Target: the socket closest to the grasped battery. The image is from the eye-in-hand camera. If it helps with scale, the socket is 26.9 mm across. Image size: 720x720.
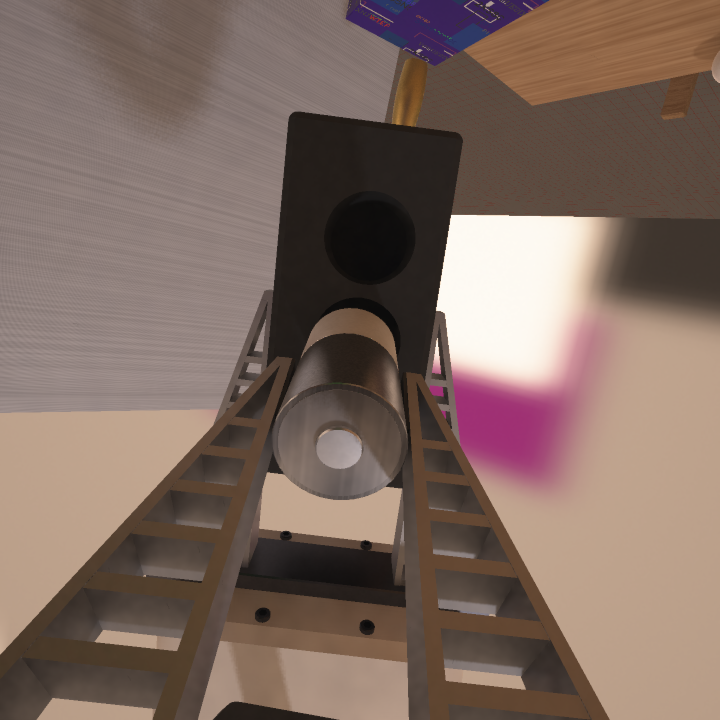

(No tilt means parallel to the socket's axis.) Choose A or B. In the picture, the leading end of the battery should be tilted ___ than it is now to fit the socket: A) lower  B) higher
A
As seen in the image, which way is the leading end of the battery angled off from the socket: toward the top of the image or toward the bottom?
top
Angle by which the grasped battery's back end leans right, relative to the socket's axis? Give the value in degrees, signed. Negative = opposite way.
-1
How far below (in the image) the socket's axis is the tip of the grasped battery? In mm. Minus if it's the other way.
2
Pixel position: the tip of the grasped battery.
(351,350)
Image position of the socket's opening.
(356,341)
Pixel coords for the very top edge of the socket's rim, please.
(356,297)
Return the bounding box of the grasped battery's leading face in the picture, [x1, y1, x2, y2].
[307, 307, 395, 389]
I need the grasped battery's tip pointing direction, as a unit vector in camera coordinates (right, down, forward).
[0.03, -0.35, 0.94]
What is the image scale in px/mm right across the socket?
3.3
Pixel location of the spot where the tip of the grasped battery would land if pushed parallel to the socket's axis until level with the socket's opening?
(351,346)
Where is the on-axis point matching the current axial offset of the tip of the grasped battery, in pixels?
(356,344)
